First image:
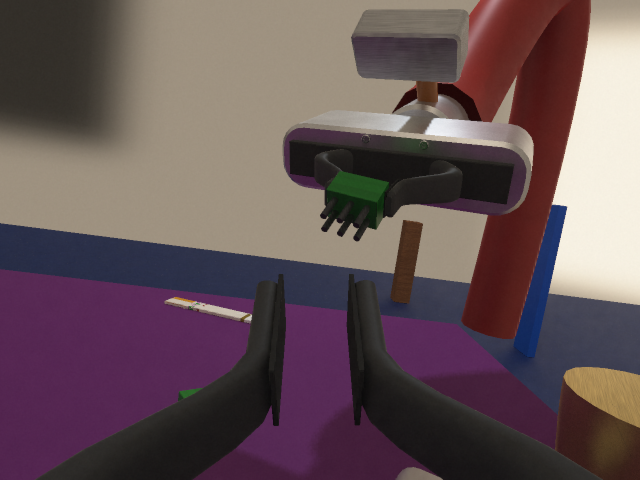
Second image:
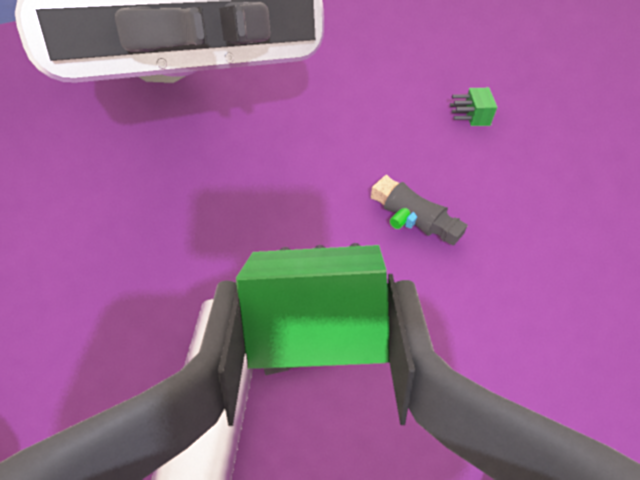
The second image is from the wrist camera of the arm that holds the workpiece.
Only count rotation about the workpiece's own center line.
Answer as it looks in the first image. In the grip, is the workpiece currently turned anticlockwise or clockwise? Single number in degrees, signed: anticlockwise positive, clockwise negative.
-4
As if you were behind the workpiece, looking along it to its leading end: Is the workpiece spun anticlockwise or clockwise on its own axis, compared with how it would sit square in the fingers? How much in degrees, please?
Anticlockwise, 4 degrees
